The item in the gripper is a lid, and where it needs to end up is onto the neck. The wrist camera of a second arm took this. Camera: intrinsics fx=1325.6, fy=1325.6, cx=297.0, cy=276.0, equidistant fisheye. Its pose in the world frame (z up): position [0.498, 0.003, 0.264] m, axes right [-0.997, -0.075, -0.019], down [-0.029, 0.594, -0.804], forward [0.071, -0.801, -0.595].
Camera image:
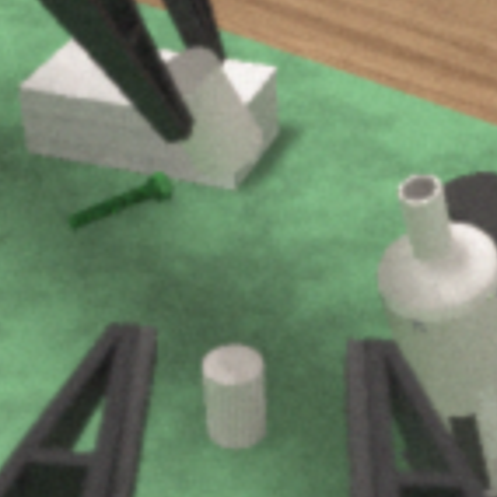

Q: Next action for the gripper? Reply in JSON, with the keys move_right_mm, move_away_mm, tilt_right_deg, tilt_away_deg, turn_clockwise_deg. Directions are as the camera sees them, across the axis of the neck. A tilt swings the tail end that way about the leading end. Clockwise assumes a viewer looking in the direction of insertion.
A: {"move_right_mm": 39.2, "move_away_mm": -18.7, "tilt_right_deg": 10, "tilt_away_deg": 1, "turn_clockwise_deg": 0}

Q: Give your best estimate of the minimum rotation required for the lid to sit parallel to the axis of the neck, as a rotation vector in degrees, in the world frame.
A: [4, -10, 1]

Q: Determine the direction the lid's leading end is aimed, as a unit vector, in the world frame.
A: [-0.37, -0.20, -0.91]

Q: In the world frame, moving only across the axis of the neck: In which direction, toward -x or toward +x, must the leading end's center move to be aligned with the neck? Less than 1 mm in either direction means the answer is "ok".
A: -x
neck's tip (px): (419, 188)
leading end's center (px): (229, 149)
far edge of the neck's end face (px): (414, 175)
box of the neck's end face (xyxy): [397, 173, 441, 203]
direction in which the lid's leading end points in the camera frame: [0.40, 0.62, 0.67]
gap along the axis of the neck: 11.9 mm
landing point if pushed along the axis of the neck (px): (242, 187)
